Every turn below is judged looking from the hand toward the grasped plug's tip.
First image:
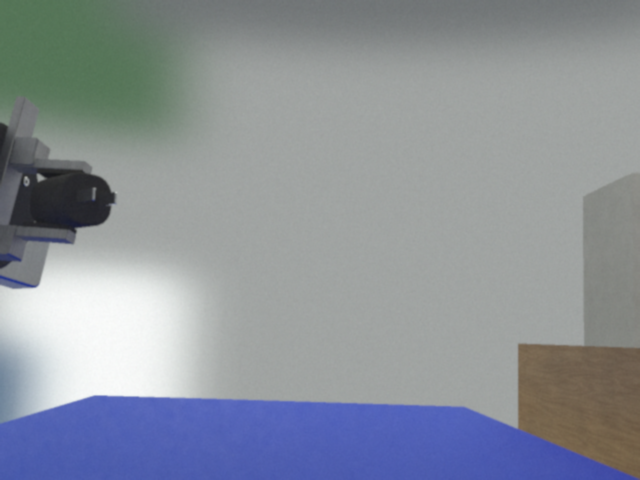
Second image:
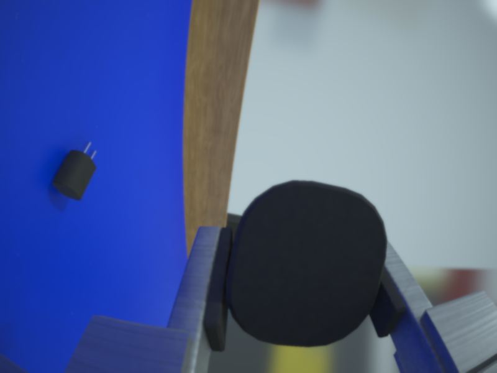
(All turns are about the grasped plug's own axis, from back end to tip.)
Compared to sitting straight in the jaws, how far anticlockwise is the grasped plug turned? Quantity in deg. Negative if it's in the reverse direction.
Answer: -11

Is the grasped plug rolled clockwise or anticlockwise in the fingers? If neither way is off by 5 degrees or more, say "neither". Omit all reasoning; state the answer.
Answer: Clockwise
